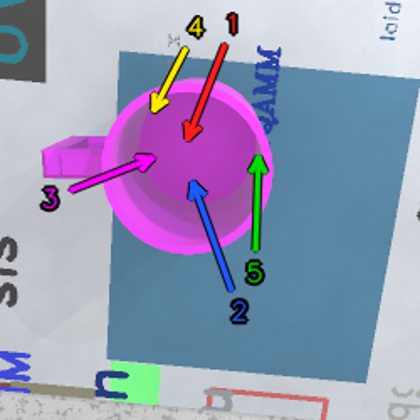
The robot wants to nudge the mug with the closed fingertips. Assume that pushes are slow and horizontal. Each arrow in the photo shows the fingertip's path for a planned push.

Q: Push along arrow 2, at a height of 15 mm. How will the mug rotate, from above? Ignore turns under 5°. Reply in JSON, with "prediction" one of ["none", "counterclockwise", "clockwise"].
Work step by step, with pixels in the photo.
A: The push goes from [231, 289] to [193, 183].
In the photo, it goes mostly up.
The center of mass is at [180, 154]. Projected to the push's height, it's at [183, 148].
The push's line passes through the center of mass.
Pushing up, through the center of mass, slides it with almost no turn.
Answer: {"prediction": "none"}
